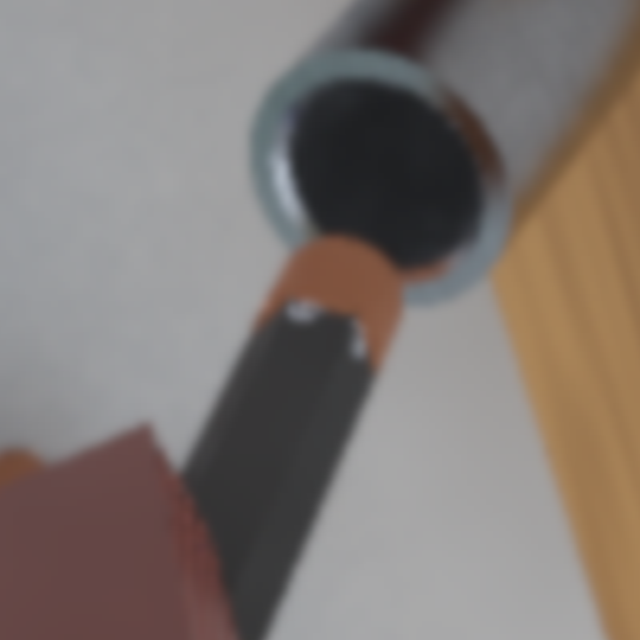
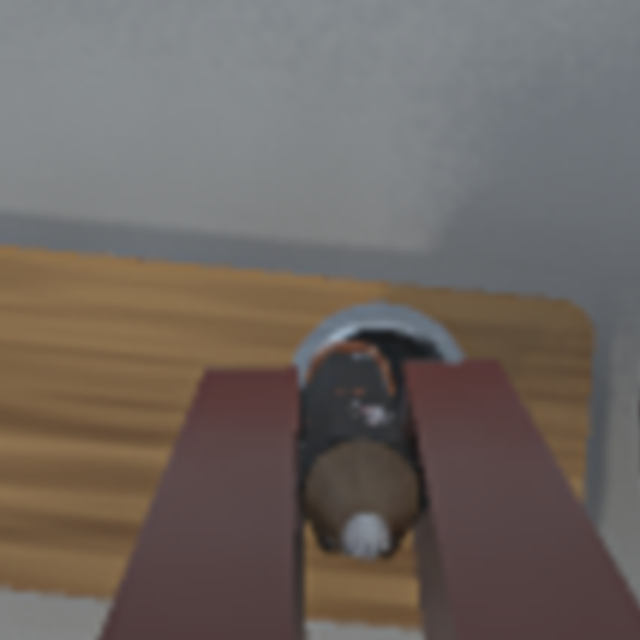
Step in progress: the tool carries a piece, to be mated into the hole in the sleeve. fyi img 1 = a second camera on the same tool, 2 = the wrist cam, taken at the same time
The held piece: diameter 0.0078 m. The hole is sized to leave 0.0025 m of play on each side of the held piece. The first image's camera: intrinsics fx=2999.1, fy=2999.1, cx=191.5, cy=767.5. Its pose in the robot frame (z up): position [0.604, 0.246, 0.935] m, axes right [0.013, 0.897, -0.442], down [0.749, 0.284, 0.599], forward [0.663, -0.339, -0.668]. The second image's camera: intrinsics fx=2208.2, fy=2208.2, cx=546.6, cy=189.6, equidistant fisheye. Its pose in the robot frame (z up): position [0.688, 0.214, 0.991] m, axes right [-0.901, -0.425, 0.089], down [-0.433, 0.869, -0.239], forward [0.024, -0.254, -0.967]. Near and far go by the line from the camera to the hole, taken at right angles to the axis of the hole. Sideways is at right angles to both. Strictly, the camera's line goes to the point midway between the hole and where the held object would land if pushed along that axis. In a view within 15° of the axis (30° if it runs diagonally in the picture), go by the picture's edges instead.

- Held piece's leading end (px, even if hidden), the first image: (343, 291)
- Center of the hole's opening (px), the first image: (377, 182)
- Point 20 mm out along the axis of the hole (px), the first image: (235, 349)
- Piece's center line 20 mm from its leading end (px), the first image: (269, 449)
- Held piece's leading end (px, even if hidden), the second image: (347, 382)
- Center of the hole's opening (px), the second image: (379, 394)
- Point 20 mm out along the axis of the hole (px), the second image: (382, 359)
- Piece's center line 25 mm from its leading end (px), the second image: (351, 411)
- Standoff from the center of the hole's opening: 8.2 mm
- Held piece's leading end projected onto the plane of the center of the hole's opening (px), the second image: (347, 395)
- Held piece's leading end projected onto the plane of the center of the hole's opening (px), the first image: (397, 224)
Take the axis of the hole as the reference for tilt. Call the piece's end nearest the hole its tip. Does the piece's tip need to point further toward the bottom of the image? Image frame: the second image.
Yes
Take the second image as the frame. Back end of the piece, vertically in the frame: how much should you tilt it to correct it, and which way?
14°, up
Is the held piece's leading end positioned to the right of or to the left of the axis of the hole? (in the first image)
Right
